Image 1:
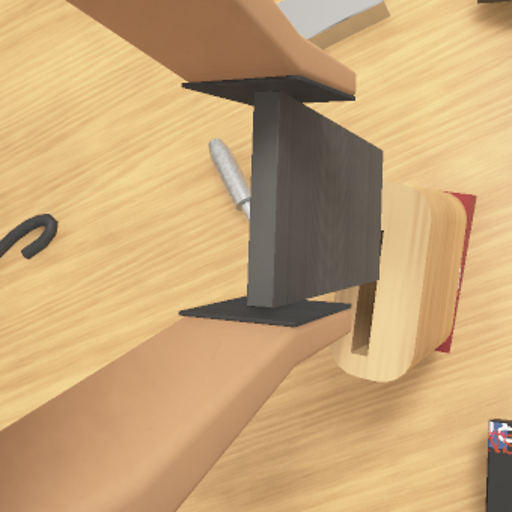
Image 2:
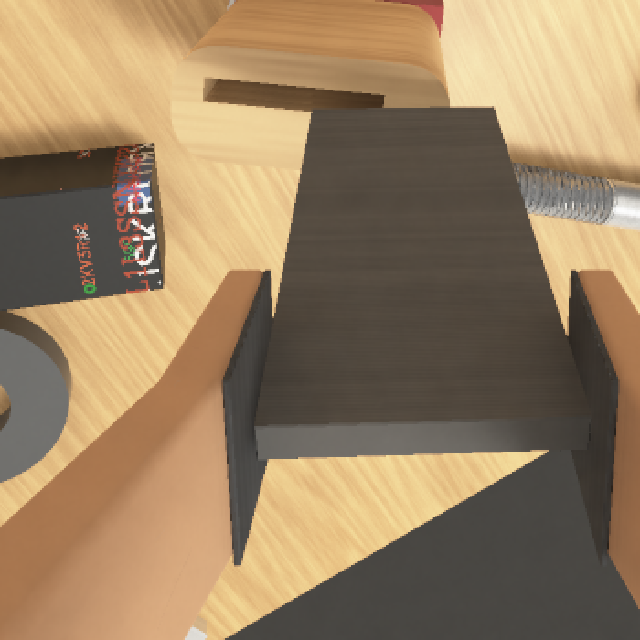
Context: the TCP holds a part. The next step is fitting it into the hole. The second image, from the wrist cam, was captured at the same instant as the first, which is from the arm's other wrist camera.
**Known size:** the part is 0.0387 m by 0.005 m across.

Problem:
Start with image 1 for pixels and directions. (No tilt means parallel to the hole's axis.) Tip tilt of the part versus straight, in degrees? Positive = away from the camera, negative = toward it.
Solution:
+4.5°
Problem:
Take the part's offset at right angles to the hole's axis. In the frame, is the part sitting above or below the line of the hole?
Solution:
Above
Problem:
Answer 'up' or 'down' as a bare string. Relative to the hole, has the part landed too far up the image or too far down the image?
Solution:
up
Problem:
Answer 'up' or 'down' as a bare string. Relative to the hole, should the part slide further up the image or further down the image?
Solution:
down
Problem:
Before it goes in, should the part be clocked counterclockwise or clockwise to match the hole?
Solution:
clockwise
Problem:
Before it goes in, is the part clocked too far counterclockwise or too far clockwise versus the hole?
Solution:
counterclockwise
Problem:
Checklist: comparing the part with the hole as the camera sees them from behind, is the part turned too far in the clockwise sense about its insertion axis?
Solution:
No
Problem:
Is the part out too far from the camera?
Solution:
No
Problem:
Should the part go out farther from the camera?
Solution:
Yes
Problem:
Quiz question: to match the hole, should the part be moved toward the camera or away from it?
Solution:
Away from it
